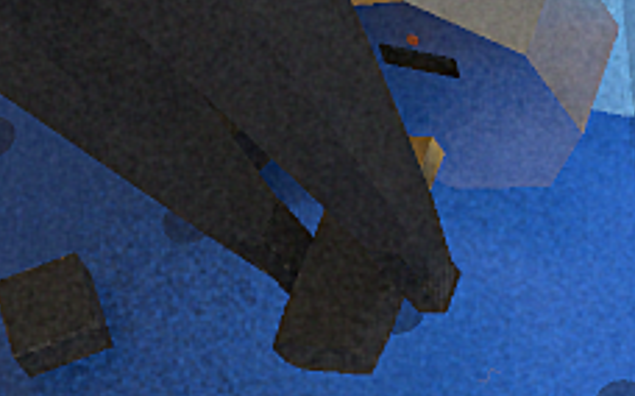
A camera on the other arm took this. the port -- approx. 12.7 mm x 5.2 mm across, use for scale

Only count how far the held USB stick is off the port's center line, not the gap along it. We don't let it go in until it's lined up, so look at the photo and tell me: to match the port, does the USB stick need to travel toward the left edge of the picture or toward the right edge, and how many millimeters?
Toward the left edge, 3 mm

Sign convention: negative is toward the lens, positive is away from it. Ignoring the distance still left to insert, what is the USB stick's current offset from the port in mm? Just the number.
9

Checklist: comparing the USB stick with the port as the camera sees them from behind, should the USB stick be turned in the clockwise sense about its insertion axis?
Yes

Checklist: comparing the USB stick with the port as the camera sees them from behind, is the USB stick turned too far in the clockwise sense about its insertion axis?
No

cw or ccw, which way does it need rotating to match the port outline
cw
